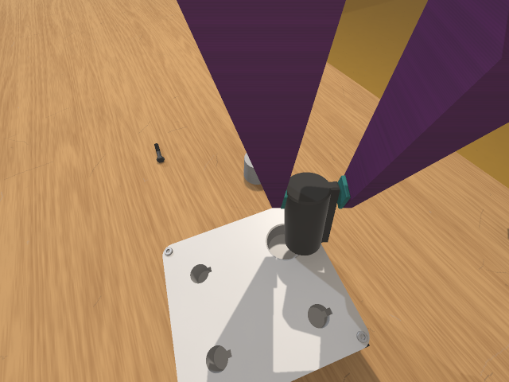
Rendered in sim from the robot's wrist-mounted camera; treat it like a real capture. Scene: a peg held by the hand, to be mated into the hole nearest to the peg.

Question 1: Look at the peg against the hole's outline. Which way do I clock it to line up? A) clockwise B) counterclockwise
B

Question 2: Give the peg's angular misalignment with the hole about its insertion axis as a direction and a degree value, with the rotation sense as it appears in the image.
clockwise 18.8 deg

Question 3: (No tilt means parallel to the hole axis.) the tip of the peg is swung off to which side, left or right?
right

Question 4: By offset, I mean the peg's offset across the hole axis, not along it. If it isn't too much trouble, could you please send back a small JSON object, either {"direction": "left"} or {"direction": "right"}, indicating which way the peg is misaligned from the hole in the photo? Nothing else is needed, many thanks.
{"direction": "right"}

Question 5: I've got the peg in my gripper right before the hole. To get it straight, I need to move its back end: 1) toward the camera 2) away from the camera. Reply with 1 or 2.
1

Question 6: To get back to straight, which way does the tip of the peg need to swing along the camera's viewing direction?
Away from the camera
